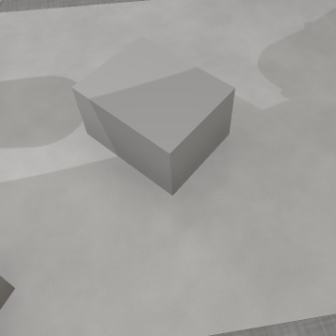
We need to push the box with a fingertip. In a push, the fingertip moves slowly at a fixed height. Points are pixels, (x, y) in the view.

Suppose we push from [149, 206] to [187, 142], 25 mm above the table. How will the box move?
It slides, and turns counterclockwise by about 25° (seen from above).
